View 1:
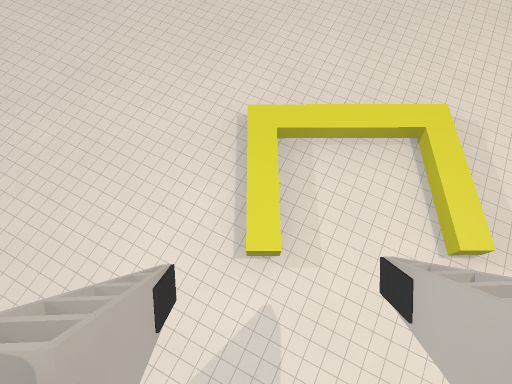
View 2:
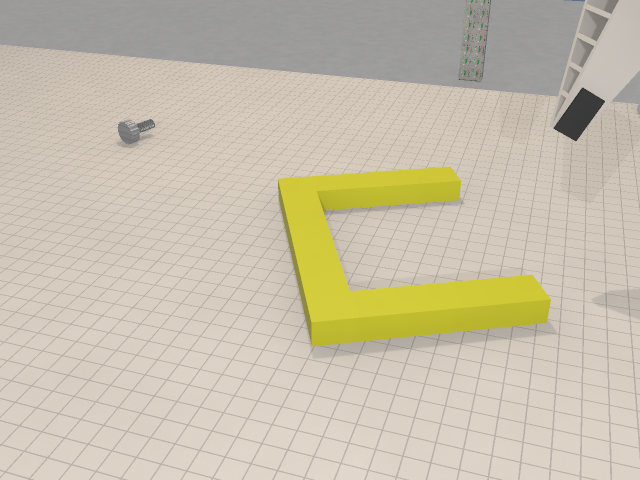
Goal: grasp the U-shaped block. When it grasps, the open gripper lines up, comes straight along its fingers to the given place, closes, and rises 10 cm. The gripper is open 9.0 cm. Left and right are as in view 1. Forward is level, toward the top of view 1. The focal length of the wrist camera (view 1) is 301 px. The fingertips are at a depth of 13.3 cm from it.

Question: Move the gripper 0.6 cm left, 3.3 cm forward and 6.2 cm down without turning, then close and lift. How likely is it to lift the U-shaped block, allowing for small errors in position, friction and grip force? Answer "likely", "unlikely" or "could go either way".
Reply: could go either way

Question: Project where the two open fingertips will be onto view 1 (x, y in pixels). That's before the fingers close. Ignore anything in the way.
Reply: [195, 243] and [328, 238]
